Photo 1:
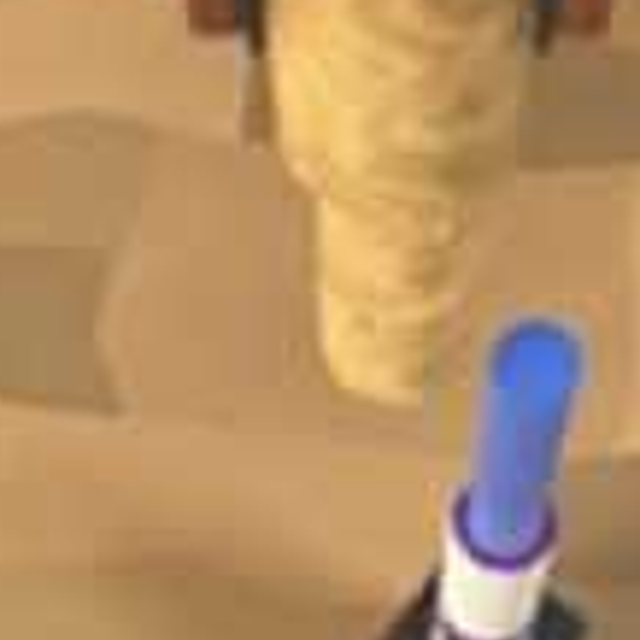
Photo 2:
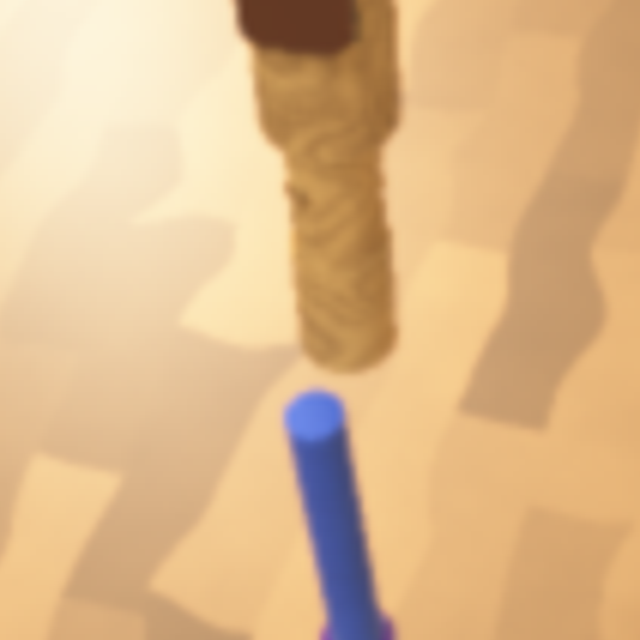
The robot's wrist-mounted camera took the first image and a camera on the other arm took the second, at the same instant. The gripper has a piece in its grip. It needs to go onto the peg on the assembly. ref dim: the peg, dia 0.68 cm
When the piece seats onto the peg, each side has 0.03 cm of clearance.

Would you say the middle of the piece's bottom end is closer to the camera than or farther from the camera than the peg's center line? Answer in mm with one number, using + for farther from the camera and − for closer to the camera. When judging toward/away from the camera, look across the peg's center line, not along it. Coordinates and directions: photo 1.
0.6
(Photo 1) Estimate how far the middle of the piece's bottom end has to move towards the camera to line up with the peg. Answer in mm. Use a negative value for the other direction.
0.6
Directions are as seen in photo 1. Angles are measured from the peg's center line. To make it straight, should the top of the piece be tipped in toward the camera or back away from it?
It should be tipped 3 degrees in toward the camera.
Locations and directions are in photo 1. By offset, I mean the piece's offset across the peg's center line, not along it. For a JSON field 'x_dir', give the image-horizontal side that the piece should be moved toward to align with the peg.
right
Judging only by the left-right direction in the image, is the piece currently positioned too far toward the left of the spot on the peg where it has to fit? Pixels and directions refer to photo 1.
Yes
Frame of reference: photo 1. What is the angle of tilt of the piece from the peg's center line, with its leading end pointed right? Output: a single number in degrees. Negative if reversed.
1
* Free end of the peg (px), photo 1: (536, 363)
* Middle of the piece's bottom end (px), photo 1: (397, 334)
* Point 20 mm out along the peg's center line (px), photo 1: (556, 267)
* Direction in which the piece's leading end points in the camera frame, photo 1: [0.01, 0.30, 0.95]
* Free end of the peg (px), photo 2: (314, 414)
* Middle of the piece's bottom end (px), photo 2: (349, 338)
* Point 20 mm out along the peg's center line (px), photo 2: (290, 293)
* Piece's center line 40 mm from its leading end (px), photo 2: (326, 73)
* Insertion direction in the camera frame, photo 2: [0.05, 0.68, 0.73]
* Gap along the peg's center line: 1.1 mm
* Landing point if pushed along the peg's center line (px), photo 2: (350, 344)
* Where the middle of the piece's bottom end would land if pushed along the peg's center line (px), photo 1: (397, 339)
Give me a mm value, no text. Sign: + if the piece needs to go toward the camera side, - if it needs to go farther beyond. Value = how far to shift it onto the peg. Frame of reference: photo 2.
8.9
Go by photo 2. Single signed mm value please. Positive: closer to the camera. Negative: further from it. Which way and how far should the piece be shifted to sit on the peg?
8.9
